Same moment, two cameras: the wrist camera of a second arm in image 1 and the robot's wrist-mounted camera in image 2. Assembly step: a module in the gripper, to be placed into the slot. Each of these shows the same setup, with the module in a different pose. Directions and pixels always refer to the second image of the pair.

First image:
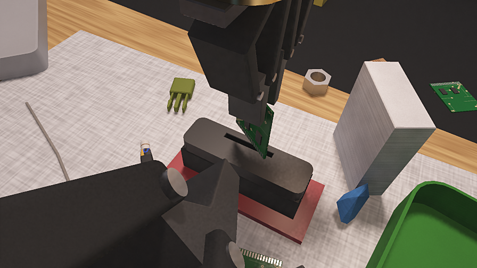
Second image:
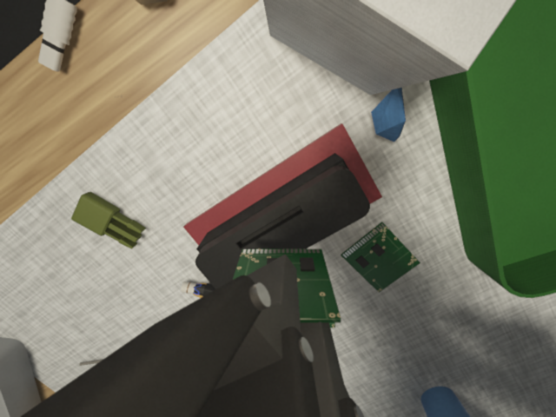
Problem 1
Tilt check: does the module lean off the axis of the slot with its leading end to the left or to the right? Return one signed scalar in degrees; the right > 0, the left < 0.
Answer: 0
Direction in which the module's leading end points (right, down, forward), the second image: [0.03, -0.34, 0.94]
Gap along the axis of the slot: 1.6 cm

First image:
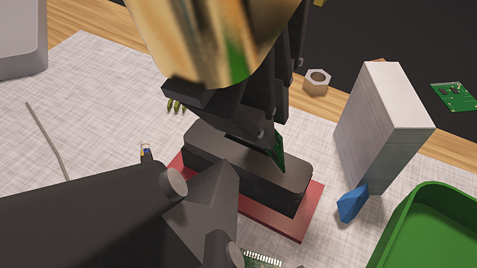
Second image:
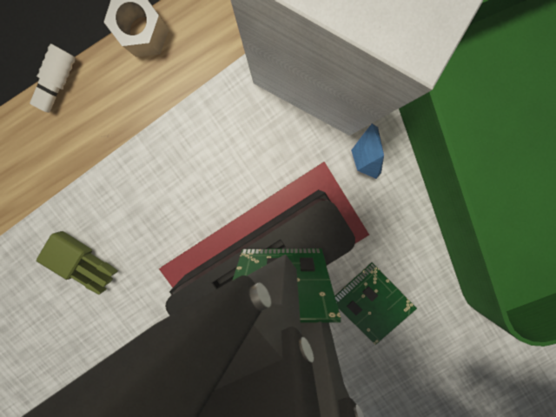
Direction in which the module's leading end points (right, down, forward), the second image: [0.03, -0.34, 0.94]
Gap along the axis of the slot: 0.2 cm

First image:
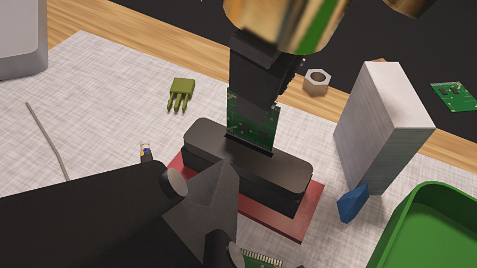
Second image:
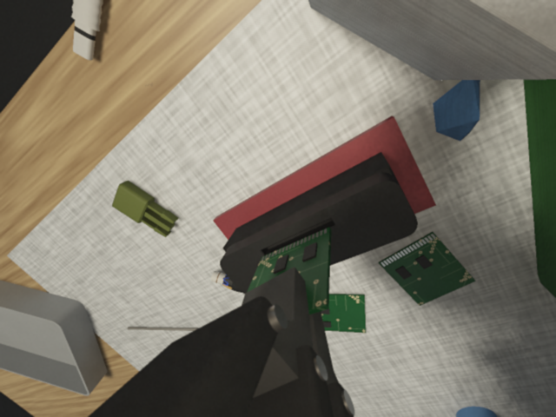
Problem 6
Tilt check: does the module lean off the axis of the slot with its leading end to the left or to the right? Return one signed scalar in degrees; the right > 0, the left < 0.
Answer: 0
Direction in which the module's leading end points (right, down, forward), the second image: [0.20, -0.44, 0.88]
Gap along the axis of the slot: 0.5 cm

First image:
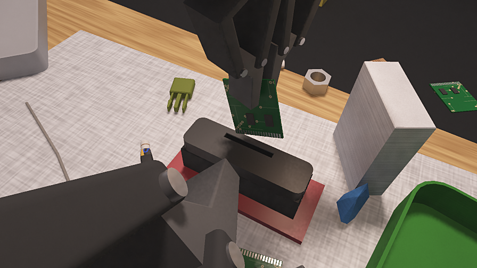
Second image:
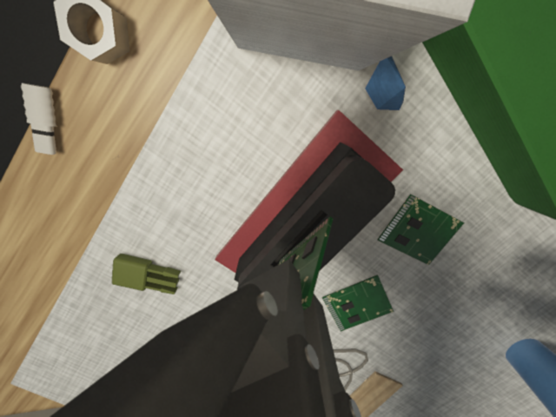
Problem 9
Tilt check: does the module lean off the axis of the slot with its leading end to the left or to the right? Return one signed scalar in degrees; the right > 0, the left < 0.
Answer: 21
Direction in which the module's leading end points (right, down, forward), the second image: [0.31, -0.51, 0.80]
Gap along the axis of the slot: 1.2 cm
